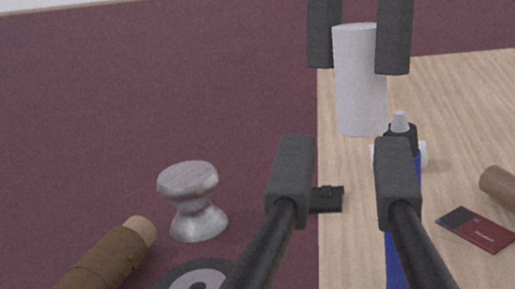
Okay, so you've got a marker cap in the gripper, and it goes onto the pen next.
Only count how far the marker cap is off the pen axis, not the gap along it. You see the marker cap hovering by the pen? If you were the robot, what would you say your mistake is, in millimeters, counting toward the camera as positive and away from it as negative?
+17.1 mm
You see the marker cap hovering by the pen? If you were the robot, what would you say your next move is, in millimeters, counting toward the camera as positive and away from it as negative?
-17.1 mm
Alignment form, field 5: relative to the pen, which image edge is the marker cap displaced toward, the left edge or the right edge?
Left edge
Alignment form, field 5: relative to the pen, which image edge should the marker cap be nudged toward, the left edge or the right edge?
Right edge
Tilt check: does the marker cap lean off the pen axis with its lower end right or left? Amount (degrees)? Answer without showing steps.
Left, 1 degree
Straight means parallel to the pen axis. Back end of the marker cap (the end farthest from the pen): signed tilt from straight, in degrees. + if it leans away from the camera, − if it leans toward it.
8°
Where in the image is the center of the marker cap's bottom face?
(363, 129)
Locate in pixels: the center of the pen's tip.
(399, 112)
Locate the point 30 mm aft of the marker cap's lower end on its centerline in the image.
(359, 47)
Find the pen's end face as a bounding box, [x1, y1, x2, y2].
[393, 110, 405, 114]
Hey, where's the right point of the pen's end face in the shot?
(405, 112)
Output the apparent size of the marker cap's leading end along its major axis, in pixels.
50 px
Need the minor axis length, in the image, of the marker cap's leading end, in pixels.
15 px
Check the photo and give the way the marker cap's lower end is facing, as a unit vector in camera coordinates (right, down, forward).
[0.06, 0.92, 0.39]
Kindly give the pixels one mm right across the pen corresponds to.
2.5
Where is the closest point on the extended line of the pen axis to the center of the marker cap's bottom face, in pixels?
(399, 109)
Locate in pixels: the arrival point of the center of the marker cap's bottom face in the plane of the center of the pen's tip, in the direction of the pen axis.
(363, 133)
